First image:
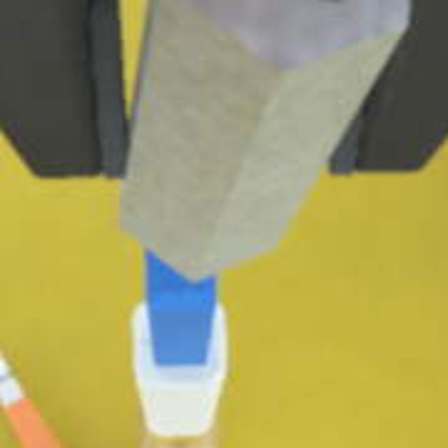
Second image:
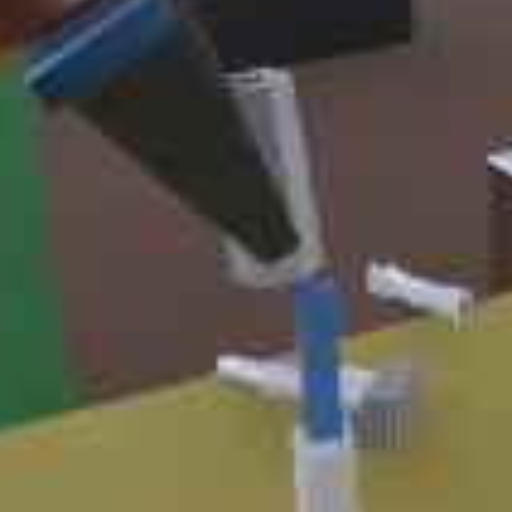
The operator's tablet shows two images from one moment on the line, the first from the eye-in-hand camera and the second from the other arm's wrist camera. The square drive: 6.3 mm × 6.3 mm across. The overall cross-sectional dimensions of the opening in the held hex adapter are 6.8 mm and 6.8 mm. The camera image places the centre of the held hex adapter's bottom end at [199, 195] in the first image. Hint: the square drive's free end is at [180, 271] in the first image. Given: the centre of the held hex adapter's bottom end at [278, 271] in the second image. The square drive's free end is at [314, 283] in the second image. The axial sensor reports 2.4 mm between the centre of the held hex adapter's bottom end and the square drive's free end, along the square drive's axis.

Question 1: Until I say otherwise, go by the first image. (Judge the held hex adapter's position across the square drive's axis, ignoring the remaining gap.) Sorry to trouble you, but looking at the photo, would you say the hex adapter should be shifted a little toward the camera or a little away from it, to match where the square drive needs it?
toward

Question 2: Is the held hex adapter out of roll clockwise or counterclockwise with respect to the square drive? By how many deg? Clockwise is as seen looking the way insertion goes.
Clockwise, 7°

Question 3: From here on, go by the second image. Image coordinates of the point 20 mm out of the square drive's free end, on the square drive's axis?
[307, 176]

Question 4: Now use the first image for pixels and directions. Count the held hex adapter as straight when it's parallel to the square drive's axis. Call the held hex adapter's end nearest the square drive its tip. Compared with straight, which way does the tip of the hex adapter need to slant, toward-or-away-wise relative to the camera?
Away from the camera

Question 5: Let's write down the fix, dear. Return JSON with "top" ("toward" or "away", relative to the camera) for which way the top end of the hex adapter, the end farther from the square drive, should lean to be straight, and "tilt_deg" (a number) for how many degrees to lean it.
{"top": "toward", "tilt_deg": 5}

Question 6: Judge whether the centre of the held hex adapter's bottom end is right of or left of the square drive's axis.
Right

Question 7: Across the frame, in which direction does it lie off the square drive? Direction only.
right

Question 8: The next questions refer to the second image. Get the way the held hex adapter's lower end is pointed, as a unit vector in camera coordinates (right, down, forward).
[0.18, 0.94, 0.29]

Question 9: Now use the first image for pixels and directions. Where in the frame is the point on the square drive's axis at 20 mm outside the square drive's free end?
[182, 194]

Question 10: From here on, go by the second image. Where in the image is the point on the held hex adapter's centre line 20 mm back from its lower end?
[258, 160]

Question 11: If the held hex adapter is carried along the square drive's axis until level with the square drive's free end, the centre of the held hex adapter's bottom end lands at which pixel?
[279, 283]

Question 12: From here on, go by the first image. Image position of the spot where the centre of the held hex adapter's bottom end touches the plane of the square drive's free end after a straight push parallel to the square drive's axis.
[199, 204]

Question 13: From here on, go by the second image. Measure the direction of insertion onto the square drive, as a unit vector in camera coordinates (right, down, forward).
[0.08, 0.91, 0.40]

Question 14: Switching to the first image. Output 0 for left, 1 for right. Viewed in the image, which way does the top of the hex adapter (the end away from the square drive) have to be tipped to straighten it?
0

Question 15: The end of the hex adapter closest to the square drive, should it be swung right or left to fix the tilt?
It should be swung right.
